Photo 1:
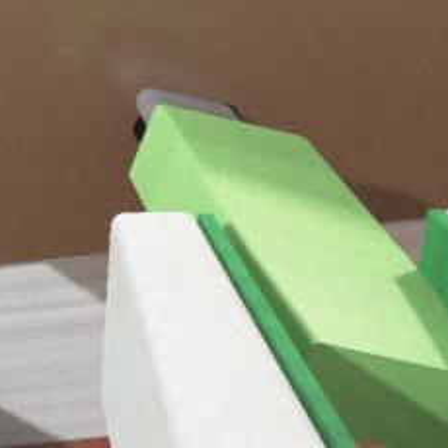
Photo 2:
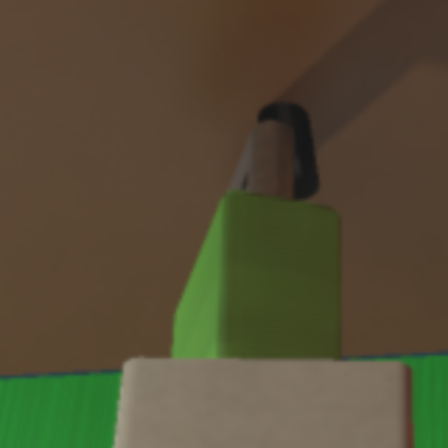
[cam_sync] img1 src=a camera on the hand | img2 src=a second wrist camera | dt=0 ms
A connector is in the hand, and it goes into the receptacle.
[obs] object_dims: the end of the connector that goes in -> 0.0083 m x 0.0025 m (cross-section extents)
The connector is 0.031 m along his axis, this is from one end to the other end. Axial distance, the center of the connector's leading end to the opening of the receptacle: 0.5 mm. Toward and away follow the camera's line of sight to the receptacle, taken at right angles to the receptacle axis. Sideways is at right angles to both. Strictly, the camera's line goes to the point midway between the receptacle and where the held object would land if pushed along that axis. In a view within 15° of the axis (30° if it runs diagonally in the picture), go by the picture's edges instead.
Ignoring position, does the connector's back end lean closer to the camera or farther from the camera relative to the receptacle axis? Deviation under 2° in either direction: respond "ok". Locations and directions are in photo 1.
ok
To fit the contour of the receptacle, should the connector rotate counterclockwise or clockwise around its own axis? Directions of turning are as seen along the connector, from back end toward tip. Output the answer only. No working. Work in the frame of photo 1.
counterclockwise
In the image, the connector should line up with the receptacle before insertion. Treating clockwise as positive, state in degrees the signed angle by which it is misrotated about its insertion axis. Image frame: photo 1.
+22°
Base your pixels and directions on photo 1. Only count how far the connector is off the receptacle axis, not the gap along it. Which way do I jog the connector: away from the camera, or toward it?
away
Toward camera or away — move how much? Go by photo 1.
1.7 mm away from the camera.
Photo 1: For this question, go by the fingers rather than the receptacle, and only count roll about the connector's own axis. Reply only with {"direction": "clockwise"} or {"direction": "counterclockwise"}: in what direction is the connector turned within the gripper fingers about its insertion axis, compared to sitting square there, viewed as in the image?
{"direction": "clockwise"}
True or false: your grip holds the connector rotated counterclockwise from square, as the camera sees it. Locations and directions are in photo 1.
False
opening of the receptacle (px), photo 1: (186, 124)
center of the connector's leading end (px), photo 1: (183, 108)
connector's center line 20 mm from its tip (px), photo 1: (291, 268)
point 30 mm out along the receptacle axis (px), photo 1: (375, 404)
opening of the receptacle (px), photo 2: (288, 152)
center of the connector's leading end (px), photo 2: (258, 163)
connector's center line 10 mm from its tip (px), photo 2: (254, 303)
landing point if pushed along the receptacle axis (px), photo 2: (259, 157)
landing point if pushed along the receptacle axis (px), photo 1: (181, 105)
